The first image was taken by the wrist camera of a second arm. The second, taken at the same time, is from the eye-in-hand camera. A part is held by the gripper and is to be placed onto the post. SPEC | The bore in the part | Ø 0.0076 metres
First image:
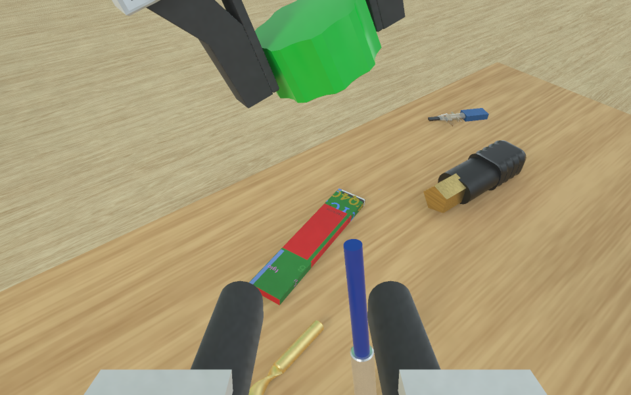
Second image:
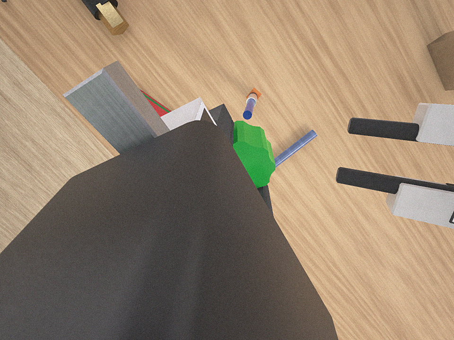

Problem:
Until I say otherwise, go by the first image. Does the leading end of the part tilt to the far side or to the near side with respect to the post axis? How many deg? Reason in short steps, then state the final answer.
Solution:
Leading end at [327, 68]
10 mm back along its center line: [314, 38]
If it were straight, that would be at [324, 34]
The difference has a component of 1.3 px to the near side
At about 0.91 px/mm, that's 1.3 / 0.91 = 1.4 mm
Its tail end leans asin(1.4 / 10) = 8° that way, so its leading end points to the far side
=> Far side, 8°

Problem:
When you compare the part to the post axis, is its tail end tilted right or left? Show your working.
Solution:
Leading end at [327, 68]
10 mm back along its center line: [314, 38]
If it were straight, that would be at [324, 34]
The difference has a component of 10.1 px left
At about 3.47 px/mm, that's 10.1 / 3.47 = 2.9 mm
Its tail end leans asin(2.9 / 10) = 17° that way, so its leading end points right
=> Left
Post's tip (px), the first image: [352, 244]
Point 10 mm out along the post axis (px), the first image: [351, 223]
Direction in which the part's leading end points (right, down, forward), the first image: [0.39, 0.68, 0.62]
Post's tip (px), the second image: [247, 115]
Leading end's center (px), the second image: [238, 148]
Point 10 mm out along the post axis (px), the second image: [246, 117]
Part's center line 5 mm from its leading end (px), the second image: [238, 154]
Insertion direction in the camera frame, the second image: [0.14, -0.42, 0.90]
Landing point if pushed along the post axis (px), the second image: [246, 118]
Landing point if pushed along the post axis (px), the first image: [344, 245]
